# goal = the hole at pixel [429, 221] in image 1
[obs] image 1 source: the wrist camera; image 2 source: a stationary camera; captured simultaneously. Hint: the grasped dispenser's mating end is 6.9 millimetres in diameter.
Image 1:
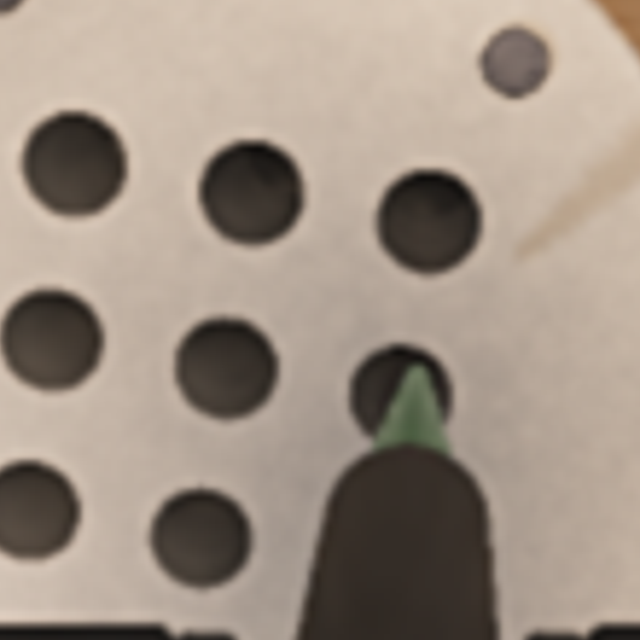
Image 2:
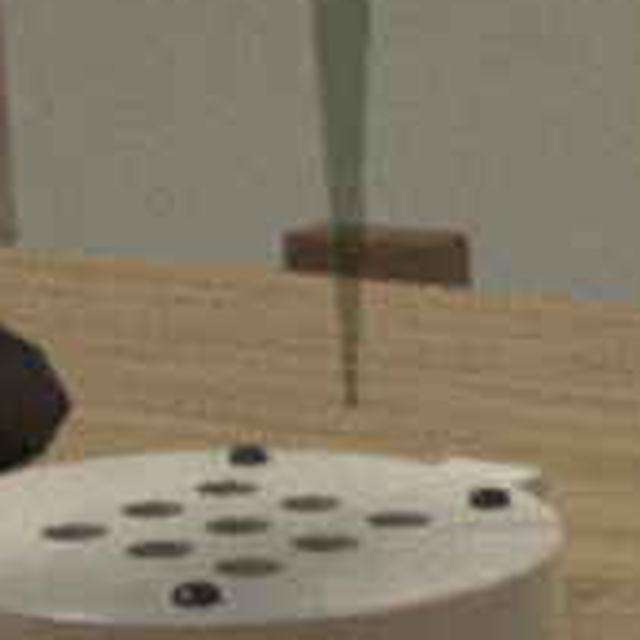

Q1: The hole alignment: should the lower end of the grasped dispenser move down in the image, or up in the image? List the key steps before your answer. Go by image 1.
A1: Tip at (417, 375), hole at (429, 221)
Gap along the axis ≈ 16.2 mm
Pushed straight in, it lands at (419, 342)
Its miss has a component of 120.8 px down in the image
Scale that way ≈ 12.6 px/mm
Offset = 120.8 / 12.6 = 9.6 mm
Final answer: up
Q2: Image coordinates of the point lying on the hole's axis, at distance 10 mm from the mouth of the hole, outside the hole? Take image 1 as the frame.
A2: (428, 235)
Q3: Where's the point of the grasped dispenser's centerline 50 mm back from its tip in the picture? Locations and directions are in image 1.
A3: (406, 526)
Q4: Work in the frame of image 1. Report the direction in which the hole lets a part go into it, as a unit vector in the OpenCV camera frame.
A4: [0.03, -0.20, 0.98]
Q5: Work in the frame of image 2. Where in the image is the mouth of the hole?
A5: (397, 520)
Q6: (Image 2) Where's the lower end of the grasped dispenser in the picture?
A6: (351, 405)
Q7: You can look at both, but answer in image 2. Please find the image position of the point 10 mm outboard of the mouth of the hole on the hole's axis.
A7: (396, 441)
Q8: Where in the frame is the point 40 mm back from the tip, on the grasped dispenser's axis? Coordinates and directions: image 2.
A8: (342, 61)
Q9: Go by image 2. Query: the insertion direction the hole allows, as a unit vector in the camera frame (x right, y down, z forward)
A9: [-0.01, 0.93, 0.37]
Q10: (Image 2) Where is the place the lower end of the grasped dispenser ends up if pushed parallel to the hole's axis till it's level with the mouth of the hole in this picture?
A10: (354, 536)
